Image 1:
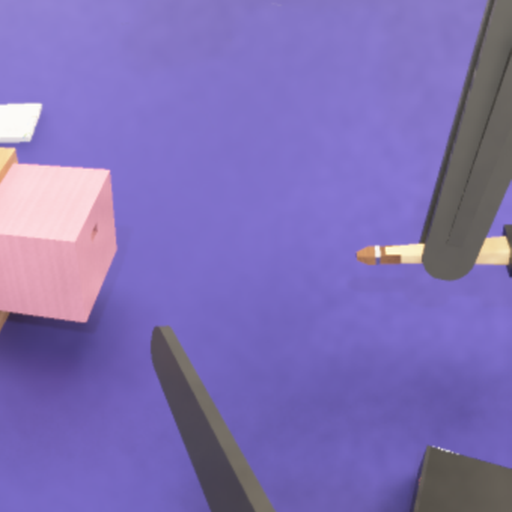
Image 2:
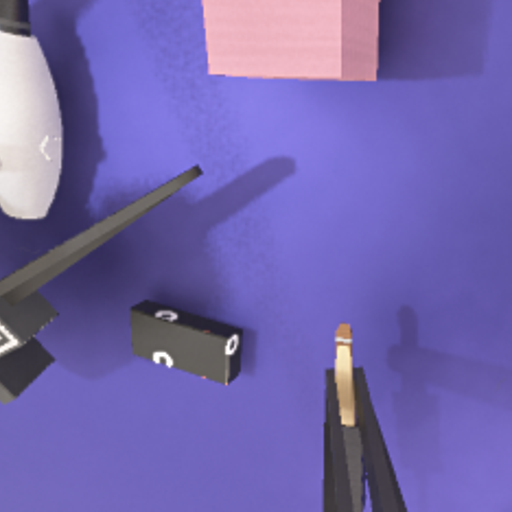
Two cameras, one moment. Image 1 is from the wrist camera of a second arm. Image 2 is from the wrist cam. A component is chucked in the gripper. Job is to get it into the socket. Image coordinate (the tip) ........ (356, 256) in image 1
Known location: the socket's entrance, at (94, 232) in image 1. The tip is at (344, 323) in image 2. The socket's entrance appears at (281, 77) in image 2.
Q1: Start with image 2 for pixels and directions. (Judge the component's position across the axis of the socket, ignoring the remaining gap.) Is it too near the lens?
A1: No

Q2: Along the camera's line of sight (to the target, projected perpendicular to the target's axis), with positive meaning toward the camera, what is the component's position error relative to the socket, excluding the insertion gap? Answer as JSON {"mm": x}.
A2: {"mm": -3.6}

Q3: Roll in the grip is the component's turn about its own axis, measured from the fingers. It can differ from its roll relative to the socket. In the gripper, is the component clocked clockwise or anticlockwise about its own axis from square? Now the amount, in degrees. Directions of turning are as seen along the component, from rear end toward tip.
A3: anticlockwise, 18°

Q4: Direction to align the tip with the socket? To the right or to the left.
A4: left

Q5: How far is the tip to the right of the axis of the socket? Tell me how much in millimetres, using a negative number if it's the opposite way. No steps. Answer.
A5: +13.9

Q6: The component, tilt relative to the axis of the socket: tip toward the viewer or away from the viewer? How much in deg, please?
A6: away, 9°

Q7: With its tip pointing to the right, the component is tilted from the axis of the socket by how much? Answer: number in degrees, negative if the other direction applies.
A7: -1

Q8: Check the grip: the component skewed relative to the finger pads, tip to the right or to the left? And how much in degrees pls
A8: 0°

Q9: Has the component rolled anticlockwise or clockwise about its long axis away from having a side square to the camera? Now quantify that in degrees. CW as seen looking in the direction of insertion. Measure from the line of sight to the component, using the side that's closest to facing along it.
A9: Unclear from this view: somewhere between 42° clockwise and 22° anticlockwise. A closer look or another angle would help.

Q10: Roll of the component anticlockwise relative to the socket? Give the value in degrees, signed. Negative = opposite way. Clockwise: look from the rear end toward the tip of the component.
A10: -6

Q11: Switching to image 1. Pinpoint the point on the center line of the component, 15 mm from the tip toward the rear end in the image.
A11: (430, 253)

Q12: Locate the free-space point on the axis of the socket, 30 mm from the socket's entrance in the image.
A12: (222, 245)

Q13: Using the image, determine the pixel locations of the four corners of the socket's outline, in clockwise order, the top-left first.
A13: (96, 221), (97, 231), (91, 243), (90, 234)

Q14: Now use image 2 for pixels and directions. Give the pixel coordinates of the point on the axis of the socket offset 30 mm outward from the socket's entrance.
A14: (287, 220)

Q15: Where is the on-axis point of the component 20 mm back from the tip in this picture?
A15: (344, 391)

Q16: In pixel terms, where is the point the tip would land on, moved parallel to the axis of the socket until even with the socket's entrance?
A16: (346, 79)

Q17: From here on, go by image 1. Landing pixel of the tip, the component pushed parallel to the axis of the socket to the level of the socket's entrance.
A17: (109, 231)

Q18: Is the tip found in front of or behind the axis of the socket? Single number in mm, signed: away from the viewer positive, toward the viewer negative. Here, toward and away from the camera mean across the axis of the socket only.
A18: +14.3

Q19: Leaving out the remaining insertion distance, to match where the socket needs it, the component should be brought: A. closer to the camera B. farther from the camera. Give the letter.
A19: A
